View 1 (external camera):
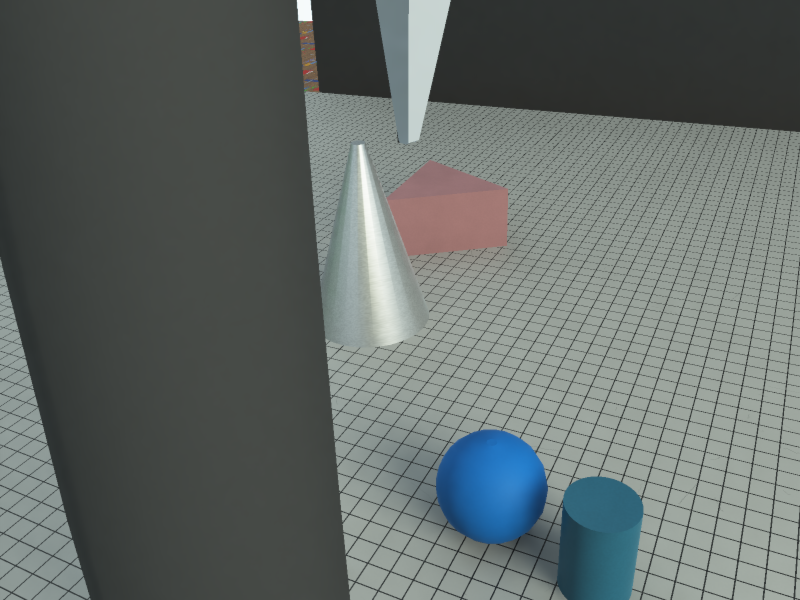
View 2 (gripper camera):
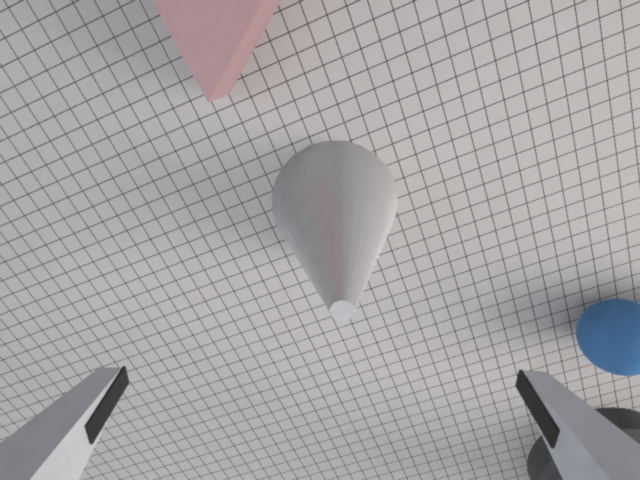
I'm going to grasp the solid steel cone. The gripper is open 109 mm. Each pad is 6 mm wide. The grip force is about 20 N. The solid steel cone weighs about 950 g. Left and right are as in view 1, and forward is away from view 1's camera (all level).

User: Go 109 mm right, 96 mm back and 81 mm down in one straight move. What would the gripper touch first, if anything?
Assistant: The solid steel cone
